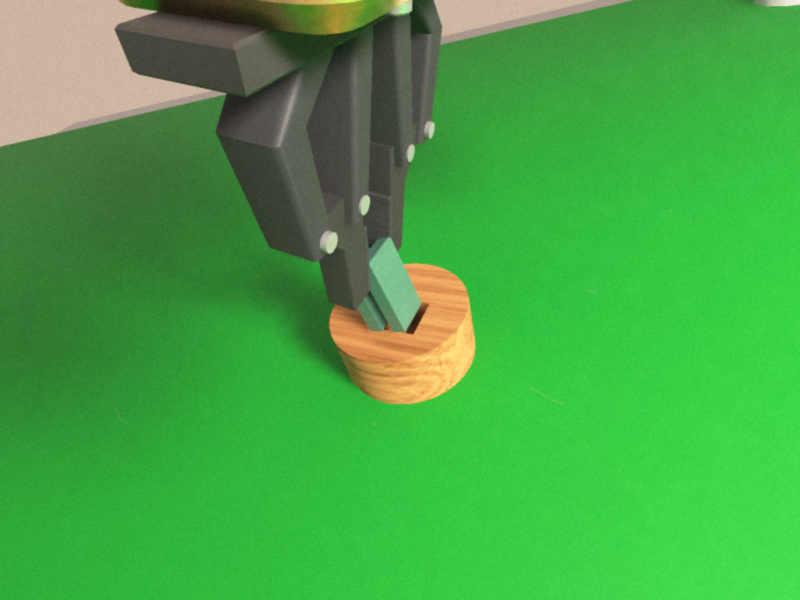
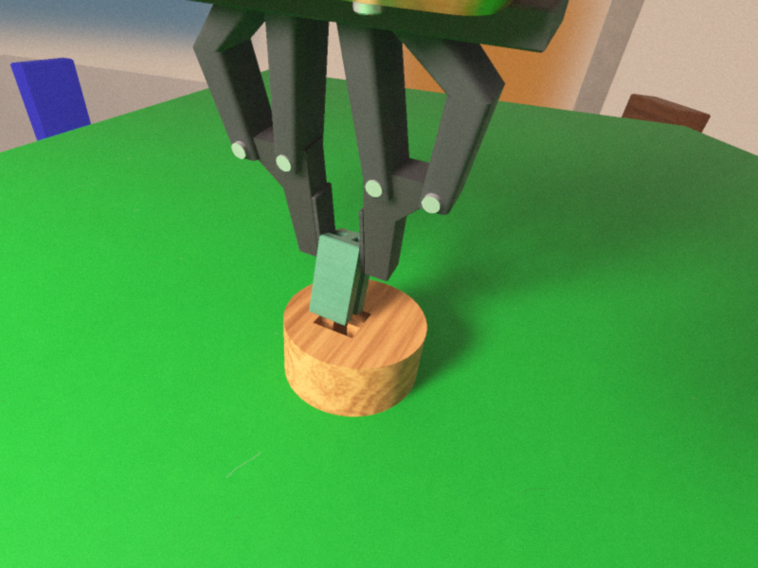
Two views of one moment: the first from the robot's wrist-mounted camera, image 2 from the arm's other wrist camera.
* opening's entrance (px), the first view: (401, 315)
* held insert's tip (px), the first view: (396, 318)
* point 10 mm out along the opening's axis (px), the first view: (395, 293)
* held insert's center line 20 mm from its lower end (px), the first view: (372, 271)
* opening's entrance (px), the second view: (342, 318)
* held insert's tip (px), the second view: (336, 311)
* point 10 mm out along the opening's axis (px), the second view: (344, 294)
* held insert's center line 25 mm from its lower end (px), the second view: (348, 244)
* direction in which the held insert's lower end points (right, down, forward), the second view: [-0.19, 0.90, 0.40]
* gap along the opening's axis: 1.5 mm
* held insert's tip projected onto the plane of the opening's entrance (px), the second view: (336, 315)
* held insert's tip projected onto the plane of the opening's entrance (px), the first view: (397, 321)

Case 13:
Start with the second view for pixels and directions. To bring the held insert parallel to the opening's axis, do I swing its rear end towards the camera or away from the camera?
towards

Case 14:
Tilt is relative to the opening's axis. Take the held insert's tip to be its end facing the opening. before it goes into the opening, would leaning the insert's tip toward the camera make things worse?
yes

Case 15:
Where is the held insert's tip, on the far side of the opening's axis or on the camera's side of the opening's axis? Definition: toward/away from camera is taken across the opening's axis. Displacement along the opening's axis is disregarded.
far side

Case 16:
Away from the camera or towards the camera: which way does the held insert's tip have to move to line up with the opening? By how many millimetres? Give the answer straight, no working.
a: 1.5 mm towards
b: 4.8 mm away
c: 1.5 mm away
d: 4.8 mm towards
a

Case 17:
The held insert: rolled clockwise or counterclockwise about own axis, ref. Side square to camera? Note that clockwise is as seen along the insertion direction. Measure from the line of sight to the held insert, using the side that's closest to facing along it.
clockwise

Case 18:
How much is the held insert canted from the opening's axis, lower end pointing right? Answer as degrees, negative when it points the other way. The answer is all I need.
-5

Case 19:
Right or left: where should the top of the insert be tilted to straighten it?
left

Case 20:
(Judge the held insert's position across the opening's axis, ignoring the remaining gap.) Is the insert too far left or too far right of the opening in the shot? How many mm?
Left, 2.4 mm

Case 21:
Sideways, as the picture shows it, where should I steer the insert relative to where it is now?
Further right

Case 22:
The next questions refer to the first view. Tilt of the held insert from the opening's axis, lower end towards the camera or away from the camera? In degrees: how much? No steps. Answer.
towards, 7°

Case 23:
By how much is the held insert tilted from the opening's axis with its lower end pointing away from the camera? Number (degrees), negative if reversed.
-7
